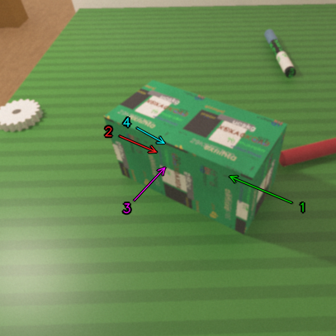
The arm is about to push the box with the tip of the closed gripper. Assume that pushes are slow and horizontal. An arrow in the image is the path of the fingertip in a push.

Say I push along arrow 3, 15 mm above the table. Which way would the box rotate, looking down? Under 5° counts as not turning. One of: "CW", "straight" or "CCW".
CW
